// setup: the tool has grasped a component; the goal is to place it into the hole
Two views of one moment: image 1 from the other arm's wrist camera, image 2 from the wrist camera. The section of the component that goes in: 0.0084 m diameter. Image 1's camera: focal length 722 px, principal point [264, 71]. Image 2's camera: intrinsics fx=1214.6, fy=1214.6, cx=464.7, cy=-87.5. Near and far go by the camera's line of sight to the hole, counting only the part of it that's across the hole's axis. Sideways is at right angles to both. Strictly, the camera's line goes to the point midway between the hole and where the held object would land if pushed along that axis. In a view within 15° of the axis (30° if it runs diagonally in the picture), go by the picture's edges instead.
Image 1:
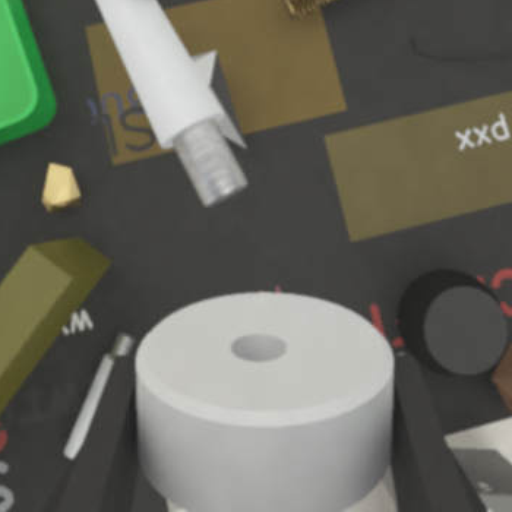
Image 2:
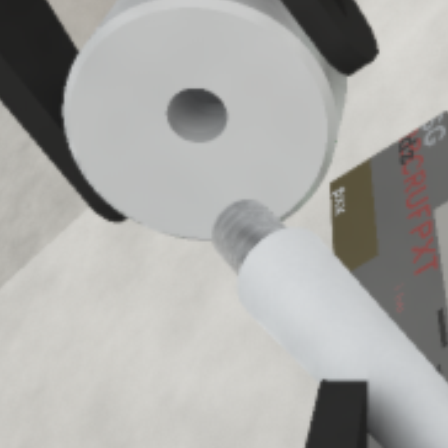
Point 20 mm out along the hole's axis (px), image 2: [164, 186]
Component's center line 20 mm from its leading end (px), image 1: [174, 94]
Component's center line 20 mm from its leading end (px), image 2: [310, 302]
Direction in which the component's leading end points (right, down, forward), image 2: [-0.56, -0.24, 0.79]
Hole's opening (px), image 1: [258, 347]
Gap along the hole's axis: 21.9 mm
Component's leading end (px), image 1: [227, 195]
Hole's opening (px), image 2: [197, 115]
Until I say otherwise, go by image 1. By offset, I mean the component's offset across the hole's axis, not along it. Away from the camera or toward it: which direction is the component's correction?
Toward the camera.
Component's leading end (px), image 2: [240, 227]
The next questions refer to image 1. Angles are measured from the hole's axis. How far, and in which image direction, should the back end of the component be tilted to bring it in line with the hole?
28° to the right
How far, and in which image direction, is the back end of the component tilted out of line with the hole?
28° to the left
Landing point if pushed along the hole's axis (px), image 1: [227, 319]
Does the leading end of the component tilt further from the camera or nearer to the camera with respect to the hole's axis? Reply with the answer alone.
Nearer
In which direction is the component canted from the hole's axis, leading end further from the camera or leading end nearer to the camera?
Nearer
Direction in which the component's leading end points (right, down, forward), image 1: [0.48, 0.85, -0.22]
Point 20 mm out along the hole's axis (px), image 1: [258, 225]
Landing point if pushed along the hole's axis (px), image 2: [266, 145]
